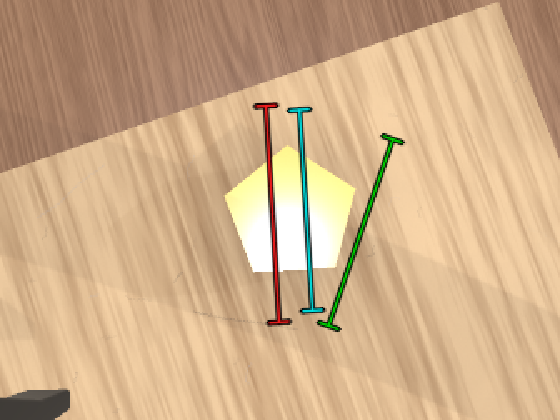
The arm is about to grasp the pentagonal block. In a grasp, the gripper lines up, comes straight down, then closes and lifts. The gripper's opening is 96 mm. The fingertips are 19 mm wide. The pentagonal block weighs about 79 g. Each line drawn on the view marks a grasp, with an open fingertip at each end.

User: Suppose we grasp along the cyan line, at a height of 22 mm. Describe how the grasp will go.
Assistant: It's held firmly, and lifts cleanly.
